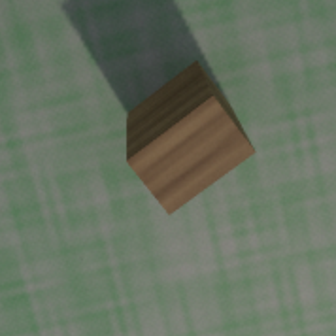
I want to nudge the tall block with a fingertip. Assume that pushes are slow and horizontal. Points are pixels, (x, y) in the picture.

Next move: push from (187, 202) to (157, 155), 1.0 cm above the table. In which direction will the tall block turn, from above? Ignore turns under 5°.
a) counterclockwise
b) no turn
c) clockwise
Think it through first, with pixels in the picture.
In the picture, it goes mostly up.
The center of mass is at (184, 130). Projected to the push's height, it's at (180, 115).
The push's line passes left of the center of mass.
Pushing up, left of the center of mass, turns it clockwise.
Answer: c
